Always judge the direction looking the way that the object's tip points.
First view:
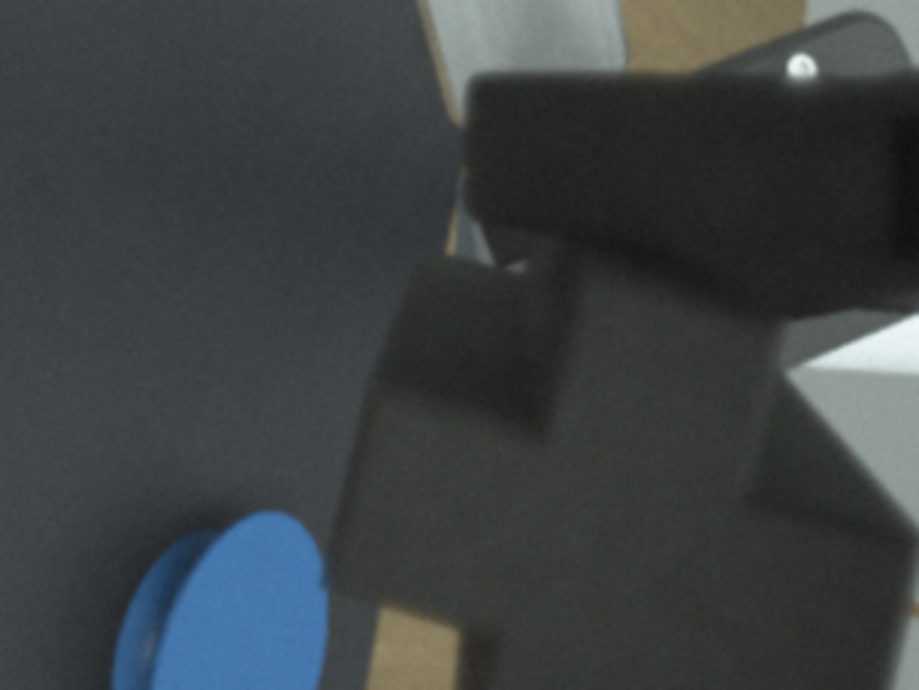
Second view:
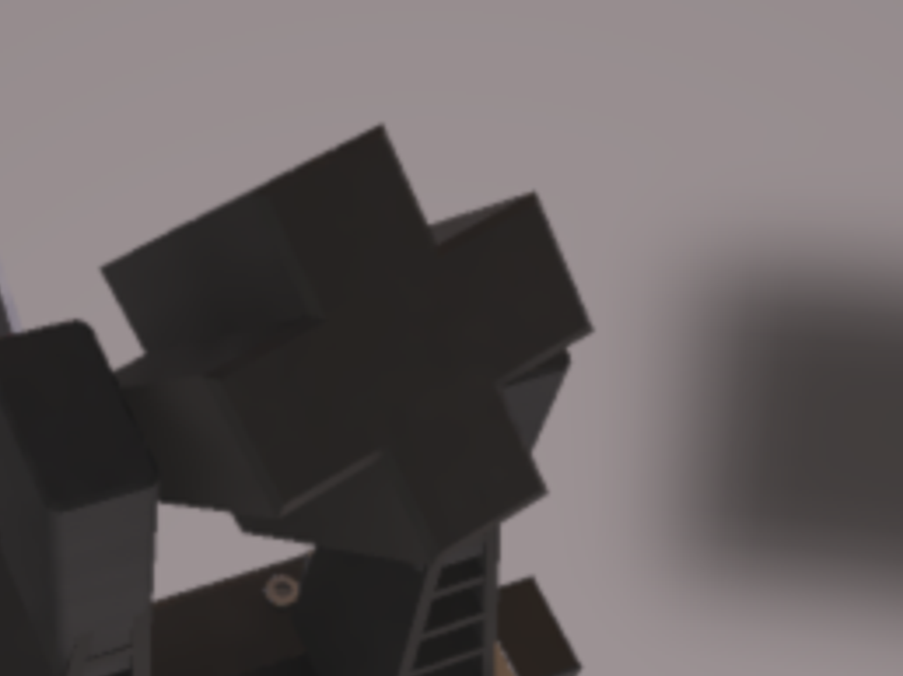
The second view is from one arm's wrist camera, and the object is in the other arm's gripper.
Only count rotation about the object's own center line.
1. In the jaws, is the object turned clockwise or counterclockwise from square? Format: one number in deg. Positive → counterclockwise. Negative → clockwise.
-13.3
